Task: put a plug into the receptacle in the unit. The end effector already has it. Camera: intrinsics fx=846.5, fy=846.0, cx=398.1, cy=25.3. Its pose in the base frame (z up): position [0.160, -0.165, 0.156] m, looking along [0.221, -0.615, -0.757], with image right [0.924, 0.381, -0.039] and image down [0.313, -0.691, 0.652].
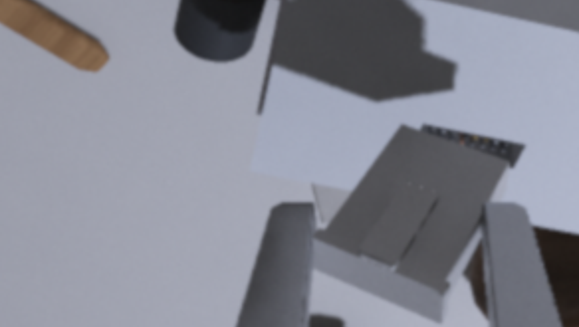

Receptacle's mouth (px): (469, 146)
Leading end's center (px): (454, 155)
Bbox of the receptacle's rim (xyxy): [412, 123, 526, 168]
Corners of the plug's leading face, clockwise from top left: (402, 122), (510, 160), (506, 189), (401, 151)
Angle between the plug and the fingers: 27 degrees
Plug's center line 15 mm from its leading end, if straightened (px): (455, 232)
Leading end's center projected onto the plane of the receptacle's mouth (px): (453, 104)
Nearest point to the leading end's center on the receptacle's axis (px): (470, 198)
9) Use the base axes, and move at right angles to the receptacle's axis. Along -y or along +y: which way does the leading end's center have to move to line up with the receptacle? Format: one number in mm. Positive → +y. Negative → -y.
-9
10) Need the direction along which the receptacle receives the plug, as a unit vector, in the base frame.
[0.00, 0.00, -1.00]
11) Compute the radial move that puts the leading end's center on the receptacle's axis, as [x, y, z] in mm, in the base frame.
[7.2, -8.9, 0.0]
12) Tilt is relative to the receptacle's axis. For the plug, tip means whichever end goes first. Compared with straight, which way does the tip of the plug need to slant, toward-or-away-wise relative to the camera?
Toward the camera
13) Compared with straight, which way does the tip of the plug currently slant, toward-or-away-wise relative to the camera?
Away from the camera
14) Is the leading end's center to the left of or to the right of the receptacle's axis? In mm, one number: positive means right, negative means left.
-3
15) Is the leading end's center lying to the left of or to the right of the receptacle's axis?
Left
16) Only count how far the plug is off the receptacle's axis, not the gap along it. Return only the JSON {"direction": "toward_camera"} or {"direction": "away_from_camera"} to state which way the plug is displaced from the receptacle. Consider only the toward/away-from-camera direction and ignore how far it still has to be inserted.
{"direction": "toward_camera"}
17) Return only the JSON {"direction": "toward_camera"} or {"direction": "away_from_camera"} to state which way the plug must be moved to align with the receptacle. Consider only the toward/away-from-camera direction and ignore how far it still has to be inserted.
{"direction": "away_from_camera"}
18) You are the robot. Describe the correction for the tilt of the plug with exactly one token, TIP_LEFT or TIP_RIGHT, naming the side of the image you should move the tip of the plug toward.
TIP_LEFT
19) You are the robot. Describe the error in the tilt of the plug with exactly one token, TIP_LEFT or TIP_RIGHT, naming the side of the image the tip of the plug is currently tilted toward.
TIP_RIGHT
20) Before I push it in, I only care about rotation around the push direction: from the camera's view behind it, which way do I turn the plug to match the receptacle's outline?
Clockwise
